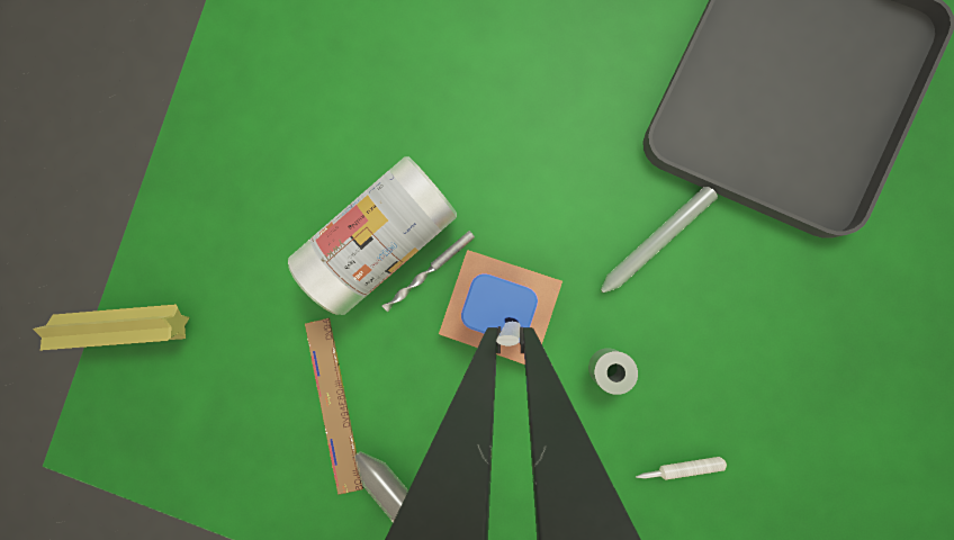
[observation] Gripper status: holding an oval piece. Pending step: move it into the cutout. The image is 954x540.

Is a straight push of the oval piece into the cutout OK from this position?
No. Roll the oval piece 19 degrees clockwise, as seen from its rear end. Then slide it straight in.
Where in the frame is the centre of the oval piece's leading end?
[512, 325]
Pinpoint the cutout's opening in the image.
[511, 322]
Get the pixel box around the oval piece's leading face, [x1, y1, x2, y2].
[504, 321, 520, 328]
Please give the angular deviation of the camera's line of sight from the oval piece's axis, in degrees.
4
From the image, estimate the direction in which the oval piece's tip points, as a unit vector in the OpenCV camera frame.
[0.11, 0.06, 0.99]
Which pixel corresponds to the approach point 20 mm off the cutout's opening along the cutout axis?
[511, 323]
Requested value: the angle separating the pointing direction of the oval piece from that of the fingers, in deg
22
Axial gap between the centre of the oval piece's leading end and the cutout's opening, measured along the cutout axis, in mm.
Can't tell exactly when looking along the axis: about 16 to 42 mm. A look from the side would help.
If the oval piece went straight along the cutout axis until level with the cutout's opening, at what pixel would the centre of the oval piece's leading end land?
[512, 322]
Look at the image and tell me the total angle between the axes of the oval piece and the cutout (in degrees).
2
